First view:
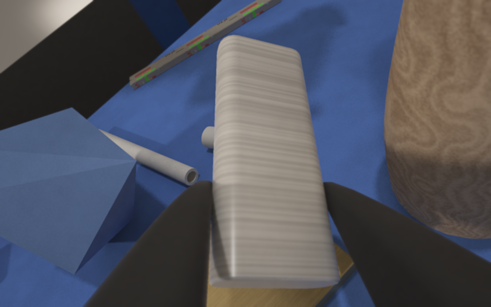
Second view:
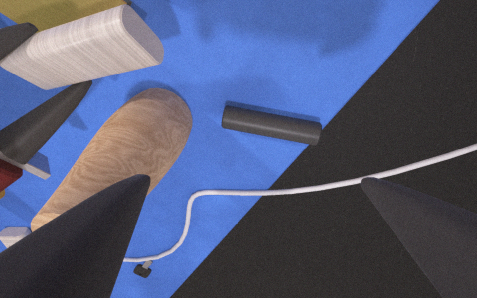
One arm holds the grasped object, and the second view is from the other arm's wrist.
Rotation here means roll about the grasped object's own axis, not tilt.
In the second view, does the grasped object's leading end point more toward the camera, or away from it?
toward

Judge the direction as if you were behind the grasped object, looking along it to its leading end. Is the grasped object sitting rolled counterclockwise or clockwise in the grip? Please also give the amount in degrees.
clockwise, 12°

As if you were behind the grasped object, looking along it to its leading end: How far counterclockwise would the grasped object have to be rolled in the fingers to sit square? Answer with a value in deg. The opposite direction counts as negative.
+12
